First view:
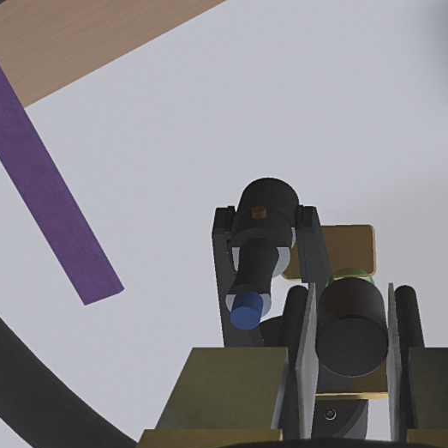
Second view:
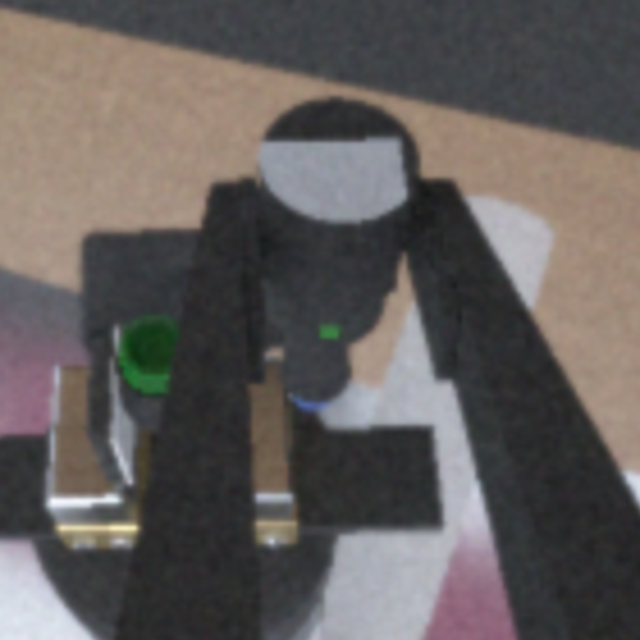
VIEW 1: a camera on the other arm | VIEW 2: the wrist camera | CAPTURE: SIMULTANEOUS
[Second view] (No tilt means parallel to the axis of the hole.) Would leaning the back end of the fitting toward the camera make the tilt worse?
No

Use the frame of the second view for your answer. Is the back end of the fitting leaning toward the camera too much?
No

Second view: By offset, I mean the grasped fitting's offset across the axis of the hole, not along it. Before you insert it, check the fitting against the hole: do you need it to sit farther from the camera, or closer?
Farther

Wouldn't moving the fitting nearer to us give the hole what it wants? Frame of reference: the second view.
No

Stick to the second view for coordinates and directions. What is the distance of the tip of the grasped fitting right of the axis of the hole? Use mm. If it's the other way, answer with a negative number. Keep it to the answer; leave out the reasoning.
25.9
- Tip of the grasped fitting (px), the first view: (245, 318)
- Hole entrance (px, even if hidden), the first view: (350, 289)
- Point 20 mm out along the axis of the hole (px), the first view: (349, 252)
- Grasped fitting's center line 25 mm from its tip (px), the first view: (257, 261)
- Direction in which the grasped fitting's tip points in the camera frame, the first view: [0.03, 0.52, -0.86]
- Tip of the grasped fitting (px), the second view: (312, 389)
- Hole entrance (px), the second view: (153, 344)
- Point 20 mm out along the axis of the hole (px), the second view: (146, 294)
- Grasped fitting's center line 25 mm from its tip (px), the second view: (322, 307)
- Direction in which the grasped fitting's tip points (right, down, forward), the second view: [0.01, 0.62, 0.78]
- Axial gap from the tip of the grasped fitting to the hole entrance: 3.0 mm
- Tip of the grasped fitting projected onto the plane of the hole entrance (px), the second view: (311, 396)
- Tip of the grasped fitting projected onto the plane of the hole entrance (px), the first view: (243, 325)

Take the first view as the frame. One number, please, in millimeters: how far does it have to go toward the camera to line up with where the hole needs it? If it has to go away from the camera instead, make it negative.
+13.4 mm

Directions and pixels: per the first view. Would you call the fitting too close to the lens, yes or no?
No

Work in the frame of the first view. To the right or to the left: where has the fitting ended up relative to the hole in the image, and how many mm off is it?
To the left, 23.8 mm

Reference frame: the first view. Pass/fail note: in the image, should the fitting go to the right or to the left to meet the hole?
To the right
